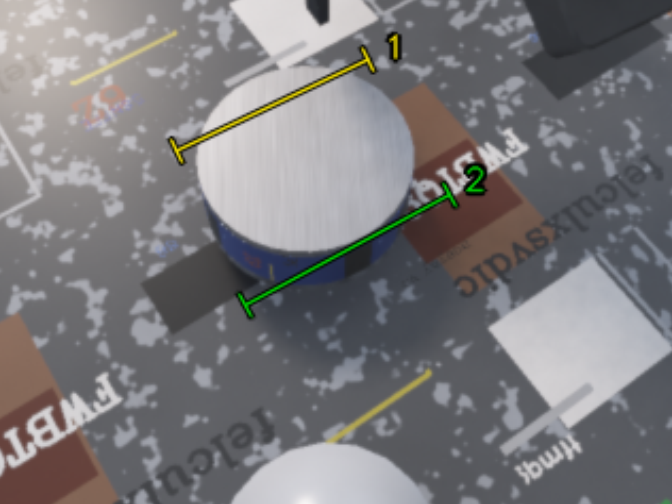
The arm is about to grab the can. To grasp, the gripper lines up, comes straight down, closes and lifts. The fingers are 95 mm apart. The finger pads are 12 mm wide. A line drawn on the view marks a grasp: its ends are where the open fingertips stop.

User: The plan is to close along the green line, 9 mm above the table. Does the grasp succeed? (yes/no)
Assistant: no
